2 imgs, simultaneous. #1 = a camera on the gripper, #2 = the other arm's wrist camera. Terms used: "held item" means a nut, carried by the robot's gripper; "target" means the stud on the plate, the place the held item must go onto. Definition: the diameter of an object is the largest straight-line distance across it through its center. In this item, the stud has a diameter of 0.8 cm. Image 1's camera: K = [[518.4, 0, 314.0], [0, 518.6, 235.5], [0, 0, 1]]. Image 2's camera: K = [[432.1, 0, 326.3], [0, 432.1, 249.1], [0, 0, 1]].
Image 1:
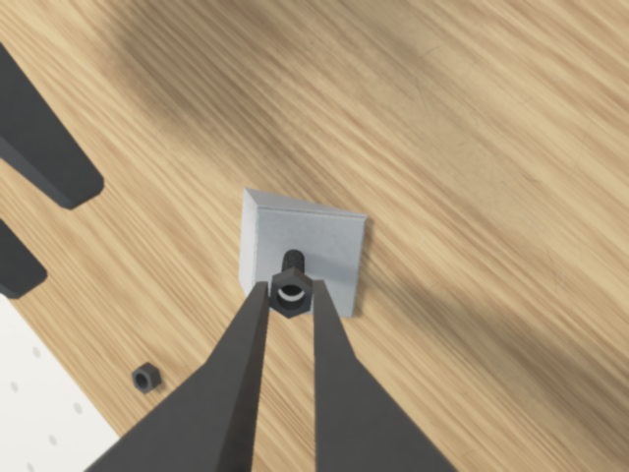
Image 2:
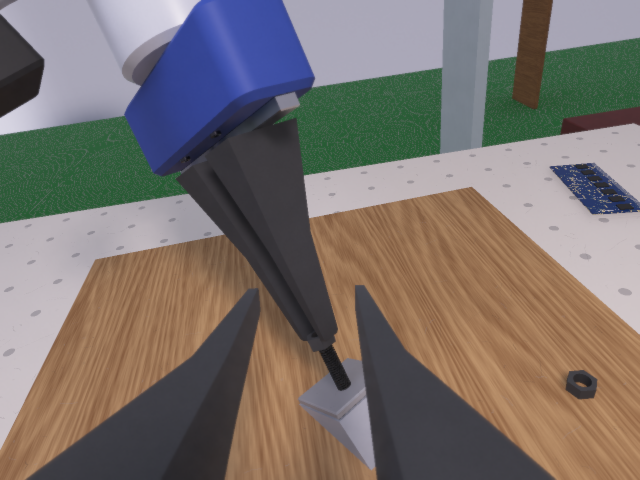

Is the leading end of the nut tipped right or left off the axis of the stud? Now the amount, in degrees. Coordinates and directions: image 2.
0°
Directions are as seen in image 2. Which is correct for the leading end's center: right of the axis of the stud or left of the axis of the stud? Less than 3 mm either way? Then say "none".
none
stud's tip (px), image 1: x=291, y=285
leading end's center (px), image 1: x=291, y=288
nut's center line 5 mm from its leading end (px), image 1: x=291, y=295
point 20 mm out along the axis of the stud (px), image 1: x=289, y=314
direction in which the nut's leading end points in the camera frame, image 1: [-0.01, -0.31, 0.95]
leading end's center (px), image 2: x=324, y=344
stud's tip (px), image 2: x=325, y=347
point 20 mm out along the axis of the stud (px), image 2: x=308, y=313
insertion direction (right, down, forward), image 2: [0.42, 0.89, 0.17]
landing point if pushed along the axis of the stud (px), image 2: x=325, y=346
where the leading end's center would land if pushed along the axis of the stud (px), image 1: x=291, y=286
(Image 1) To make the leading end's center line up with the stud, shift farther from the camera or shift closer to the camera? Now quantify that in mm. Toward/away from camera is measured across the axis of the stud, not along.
0 mm
